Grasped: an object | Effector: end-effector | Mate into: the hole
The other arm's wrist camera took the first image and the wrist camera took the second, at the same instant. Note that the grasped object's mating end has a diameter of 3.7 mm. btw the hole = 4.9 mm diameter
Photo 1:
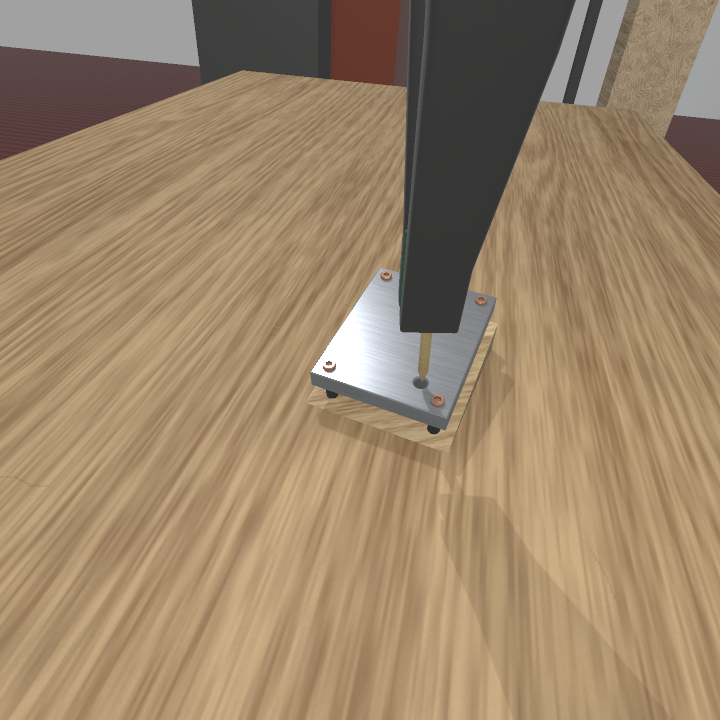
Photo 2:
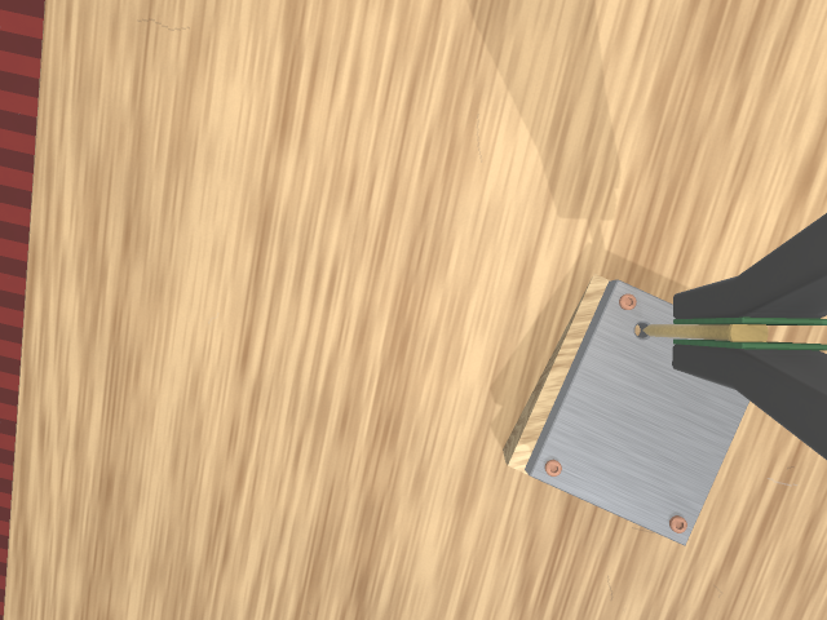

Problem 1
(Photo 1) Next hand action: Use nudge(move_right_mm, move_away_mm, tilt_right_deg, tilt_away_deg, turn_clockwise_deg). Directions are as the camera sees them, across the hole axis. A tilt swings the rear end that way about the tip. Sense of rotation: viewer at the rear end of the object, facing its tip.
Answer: nudge(-0.5, 0.0, 0, 0, 0)
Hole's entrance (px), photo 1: x=420, y=382
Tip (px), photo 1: x=422, y=380
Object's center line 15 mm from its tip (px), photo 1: x=424, y=353
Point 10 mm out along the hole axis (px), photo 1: x=422, y=364
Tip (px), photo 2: x=643, y=330
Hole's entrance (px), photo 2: x=643, y=330
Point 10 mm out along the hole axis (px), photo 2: x=658, y=330
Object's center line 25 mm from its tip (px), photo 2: x=686, y=331
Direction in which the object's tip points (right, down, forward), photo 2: [-0.01, 0.00, 1.00]
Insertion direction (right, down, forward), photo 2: [-0.01, 0.00, 1.00]
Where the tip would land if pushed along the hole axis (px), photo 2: x=642, y=330
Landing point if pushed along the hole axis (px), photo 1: x=422, y=382
